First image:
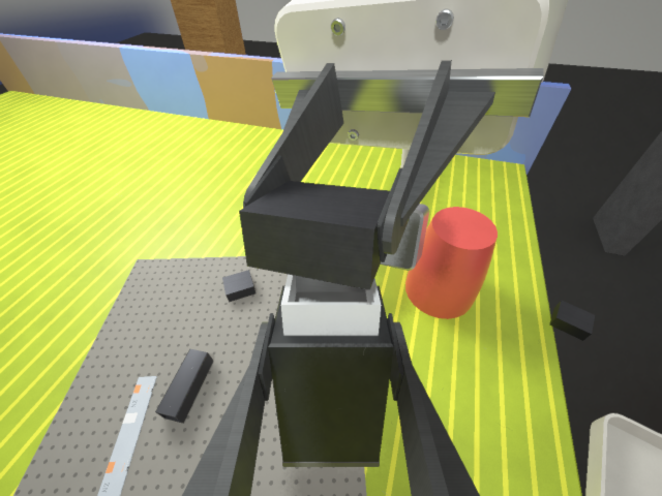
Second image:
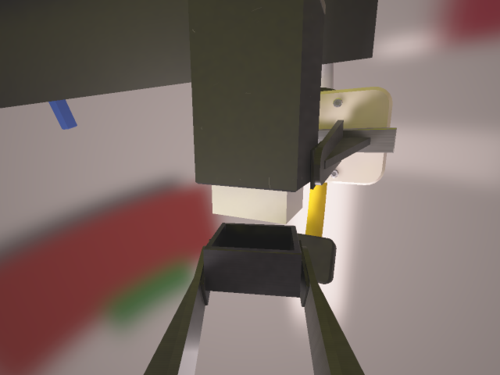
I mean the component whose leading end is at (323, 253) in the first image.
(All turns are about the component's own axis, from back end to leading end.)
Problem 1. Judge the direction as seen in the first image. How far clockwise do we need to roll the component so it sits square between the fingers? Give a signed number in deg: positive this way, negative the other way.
5.5

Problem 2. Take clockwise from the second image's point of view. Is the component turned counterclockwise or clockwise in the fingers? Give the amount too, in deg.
Clockwise, 5.5 deg
